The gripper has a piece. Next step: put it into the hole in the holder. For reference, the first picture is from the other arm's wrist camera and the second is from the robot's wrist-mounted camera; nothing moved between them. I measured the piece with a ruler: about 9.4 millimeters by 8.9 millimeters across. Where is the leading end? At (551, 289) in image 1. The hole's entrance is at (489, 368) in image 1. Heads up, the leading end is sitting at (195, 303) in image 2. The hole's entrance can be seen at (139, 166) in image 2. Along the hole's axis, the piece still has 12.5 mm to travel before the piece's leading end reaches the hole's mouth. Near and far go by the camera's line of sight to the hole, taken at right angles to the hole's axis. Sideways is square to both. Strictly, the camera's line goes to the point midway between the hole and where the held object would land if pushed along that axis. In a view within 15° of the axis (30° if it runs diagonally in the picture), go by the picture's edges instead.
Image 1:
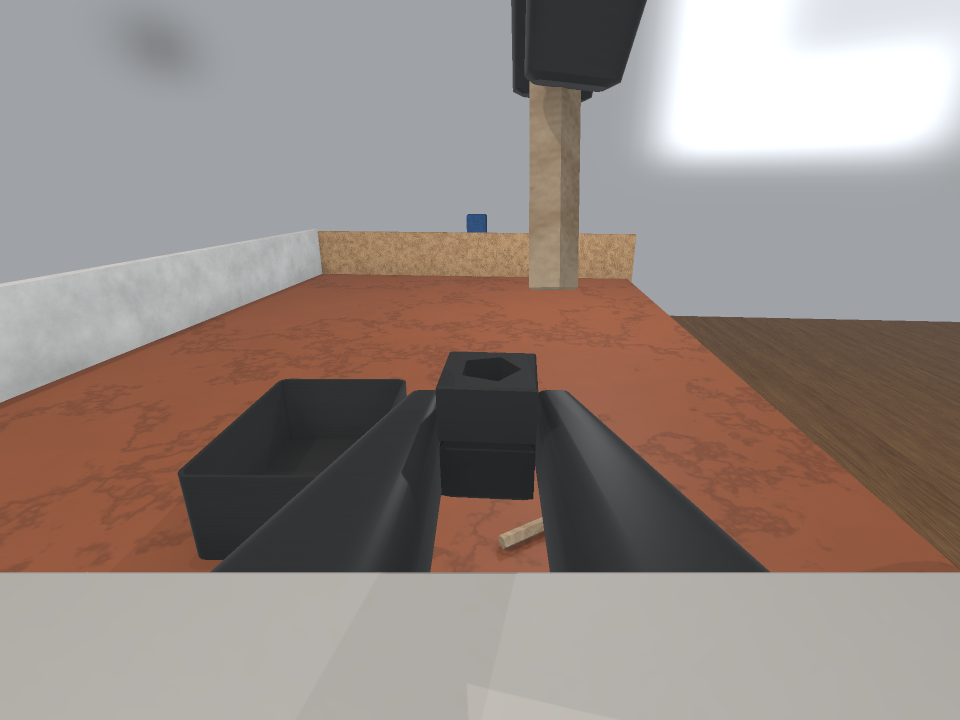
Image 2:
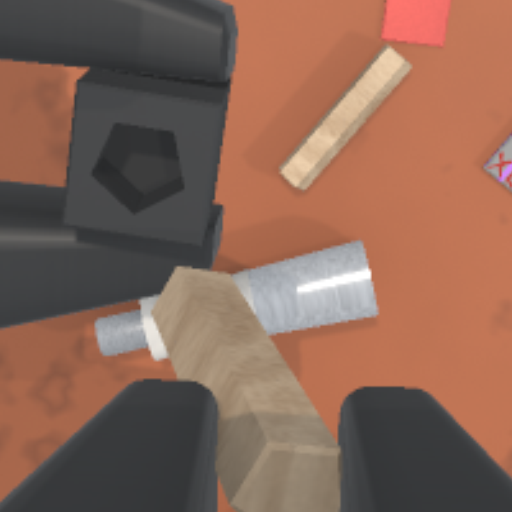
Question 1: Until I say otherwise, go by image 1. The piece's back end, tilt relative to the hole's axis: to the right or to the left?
left
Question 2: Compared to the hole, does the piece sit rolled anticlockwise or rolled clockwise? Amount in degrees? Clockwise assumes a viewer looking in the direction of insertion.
4° clockwise
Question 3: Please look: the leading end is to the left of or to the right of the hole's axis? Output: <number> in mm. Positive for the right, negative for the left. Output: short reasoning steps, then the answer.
Leading end at (551, 289), hole at (489, 368)
Gap along the axis ≈ 12.5 mm
Pushed straight in, it lands at (548, 351)
Its miss has a component of 57.5 px to the right
Scale that way ≈ 5.27 px/mm
Offset = 57.5 / 5.27 = 10.9 mm
Final answer: 10.9
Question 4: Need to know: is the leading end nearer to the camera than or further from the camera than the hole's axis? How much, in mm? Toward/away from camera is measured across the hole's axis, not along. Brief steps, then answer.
Image 1: leading end at (551, 289), hole at (489, 368)
Image 2: leading end at (195, 303), hole at (139, 166)
Let g be the gap along the axis, d the offset away from image 1's camera, and s the offset to the right in image 1
s ≈ 10.9 mm
In image 1 it looks 14.8 mm out along the axis: 0.92 g + 0.4 d - 0.03 s = 14.8
In image 2 it looks 12.5 mm across the axis (right is positive): 0.93 d + 0.37 s = 12.5
Solving: g = 12.5 mm, d = 9.1 mm
Final answer: 9.1 mm further
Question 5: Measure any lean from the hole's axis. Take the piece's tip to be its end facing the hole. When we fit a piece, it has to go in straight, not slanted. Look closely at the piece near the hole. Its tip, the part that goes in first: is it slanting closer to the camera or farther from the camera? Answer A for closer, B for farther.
A
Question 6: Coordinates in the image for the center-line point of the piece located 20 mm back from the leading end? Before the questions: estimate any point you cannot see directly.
(552, 178)
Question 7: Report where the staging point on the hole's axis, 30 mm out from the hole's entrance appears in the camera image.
(490, 193)
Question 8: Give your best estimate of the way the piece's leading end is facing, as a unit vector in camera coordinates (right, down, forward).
[0.01, 0.99, 0.14]
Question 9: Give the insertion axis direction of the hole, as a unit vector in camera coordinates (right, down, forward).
[0.00, 0.92, 0.39]
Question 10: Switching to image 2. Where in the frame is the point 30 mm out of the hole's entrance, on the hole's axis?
(97, 239)
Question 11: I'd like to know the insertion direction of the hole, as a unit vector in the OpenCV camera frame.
[0.02, -0.32, 0.95]
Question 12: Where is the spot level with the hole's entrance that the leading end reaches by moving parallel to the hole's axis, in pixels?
(204, 268)
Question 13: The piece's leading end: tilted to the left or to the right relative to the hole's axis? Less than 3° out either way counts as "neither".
left
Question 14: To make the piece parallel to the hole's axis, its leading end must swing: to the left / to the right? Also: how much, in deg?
14° right
